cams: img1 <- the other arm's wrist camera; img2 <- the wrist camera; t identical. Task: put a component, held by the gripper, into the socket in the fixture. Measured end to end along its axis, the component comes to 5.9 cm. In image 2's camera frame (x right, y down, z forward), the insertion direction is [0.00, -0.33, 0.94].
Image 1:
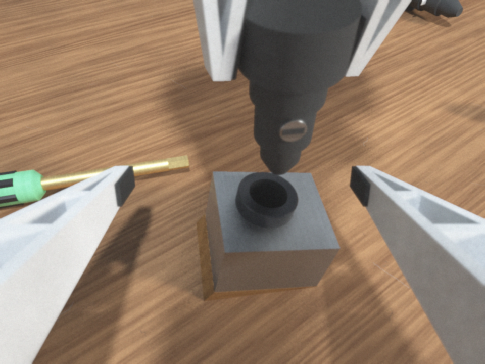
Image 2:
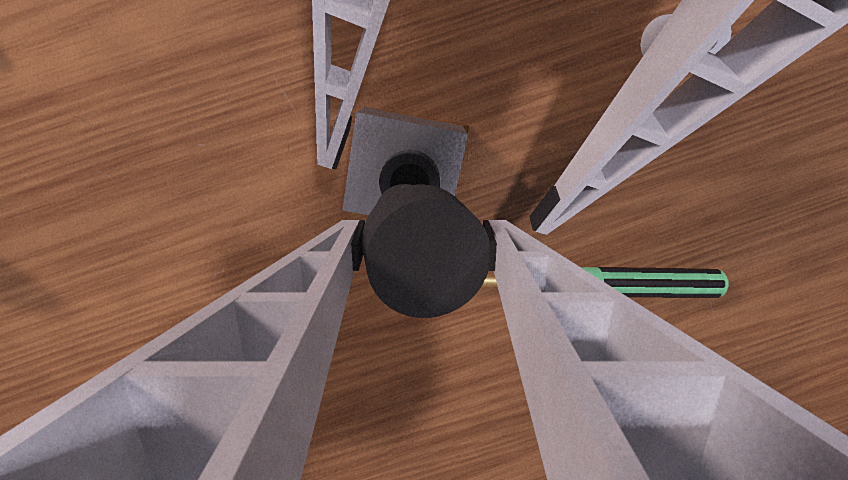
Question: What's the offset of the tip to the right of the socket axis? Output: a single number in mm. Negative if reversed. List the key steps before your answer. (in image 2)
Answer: Tip at (397, 201), socket at (409, 183)
Gap along the axis ≈ 7.8 mm
Pushed straight in, it lands at (398, 195)
Its miss has a component of 11.0 px to the left
Scale that way ≈ 2.72 px/mm
Offset = 11.0 / 2.72 = 4.0 mm
Answer: -4.0
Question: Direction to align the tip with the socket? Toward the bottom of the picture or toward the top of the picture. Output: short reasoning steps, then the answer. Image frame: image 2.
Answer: Tip at (397, 201), socket at (409, 183)
Gap along the axis ≈ 7.8 mm
Pushed straight in, it lands at (398, 195)
Its miss has a component of 12.5 px toward the bottom of the picture
Scale that way ≈ 2.66 px/mm
Offset = 12.5 / 2.66 = 4.7 mm
Answer: up
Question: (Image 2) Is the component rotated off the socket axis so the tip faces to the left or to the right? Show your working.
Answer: Tip at (397, 201)
50 mm back along its center line: (423, 247)
If it were straight, that would be at (387, 250)
The difference has a component of 35.4 px to the right
At about 3.91 px/mm, that's 35.4 / 3.91 = 9.1 mm
Its back end leans asin(9.1 / 50) = 10° that way, so its tip points to the left
Answer: left
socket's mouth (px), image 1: (268, 193)
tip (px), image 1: (278, 167)
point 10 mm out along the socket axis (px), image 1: (275, 173)
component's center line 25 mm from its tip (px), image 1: (285, 113)
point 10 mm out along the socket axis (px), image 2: (408, 189)
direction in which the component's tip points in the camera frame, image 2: [-0.18, -0.32, 0.93]
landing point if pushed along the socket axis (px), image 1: (273, 182)
